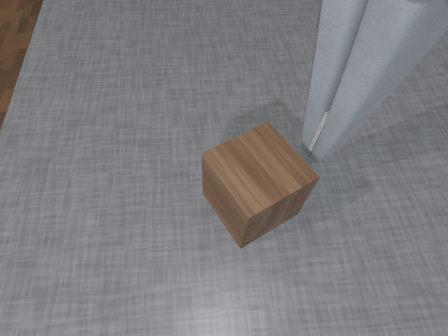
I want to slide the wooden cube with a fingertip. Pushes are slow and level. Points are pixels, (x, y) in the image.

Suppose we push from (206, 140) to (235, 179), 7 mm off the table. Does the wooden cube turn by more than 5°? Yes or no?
No
